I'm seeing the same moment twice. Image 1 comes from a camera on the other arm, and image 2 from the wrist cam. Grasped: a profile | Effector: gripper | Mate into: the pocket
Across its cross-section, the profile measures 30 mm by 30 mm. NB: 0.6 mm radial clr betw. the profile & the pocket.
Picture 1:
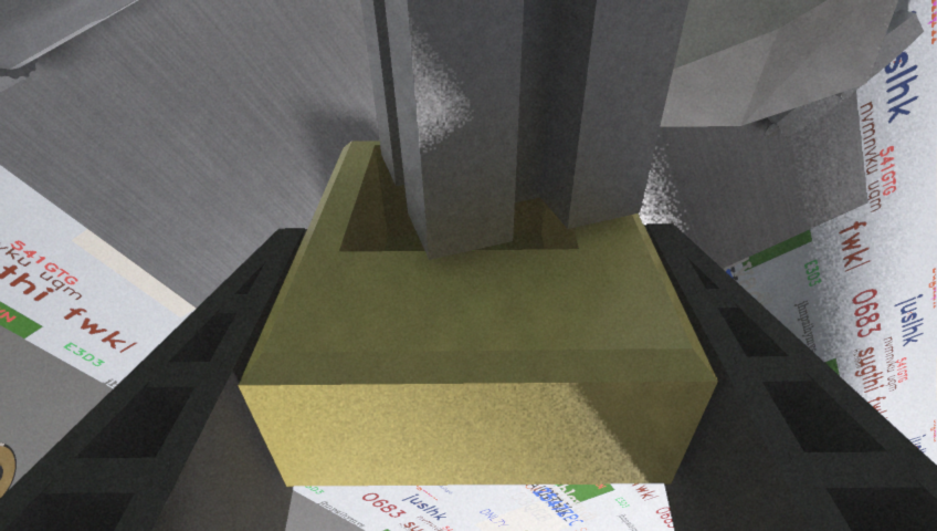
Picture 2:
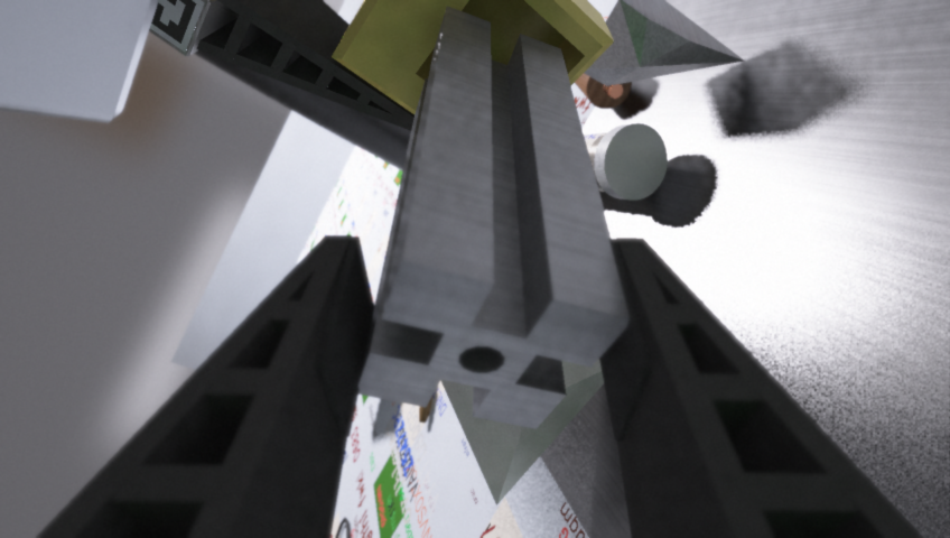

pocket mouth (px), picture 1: (460, 188)
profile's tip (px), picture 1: (498, 180)
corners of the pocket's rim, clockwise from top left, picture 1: (374, 145), (549, 142), (579, 249), (338, 251)
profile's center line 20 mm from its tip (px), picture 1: (501, 42)
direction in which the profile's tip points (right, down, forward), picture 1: [0.02, 0.78, 0.62]
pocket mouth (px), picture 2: (499, 64)
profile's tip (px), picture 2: (484, 83)
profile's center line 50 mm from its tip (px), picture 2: (483, 197)
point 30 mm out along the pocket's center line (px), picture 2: (501, 122)
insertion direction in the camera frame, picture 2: [0.02, -0.69, 0.72]
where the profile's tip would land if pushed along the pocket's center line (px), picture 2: (484, 81)
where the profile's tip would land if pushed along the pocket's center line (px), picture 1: (498, 188)
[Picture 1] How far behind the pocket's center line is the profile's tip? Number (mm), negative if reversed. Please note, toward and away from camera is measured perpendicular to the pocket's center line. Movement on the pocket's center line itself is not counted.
-0.1
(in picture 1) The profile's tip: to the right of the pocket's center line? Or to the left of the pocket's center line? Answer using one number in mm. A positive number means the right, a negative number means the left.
5.8
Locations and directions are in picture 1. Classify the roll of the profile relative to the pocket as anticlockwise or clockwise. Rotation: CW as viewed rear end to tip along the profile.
anticlockwise
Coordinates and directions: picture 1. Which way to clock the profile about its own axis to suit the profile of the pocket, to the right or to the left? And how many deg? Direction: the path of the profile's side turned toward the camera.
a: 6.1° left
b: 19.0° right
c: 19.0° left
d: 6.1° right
c
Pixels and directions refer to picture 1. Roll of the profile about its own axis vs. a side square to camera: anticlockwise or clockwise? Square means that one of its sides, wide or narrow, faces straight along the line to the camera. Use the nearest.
anticlockwise
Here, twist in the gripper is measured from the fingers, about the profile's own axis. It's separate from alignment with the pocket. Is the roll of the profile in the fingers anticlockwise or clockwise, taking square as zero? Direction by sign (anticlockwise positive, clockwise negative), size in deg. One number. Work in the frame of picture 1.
-19.7
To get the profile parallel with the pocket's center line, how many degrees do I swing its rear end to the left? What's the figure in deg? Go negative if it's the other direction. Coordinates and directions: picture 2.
0.0
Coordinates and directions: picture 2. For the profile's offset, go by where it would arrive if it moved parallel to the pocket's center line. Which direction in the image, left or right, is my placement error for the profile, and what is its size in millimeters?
Left, 3.9 mm
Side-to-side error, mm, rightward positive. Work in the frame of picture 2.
-3.9 mm
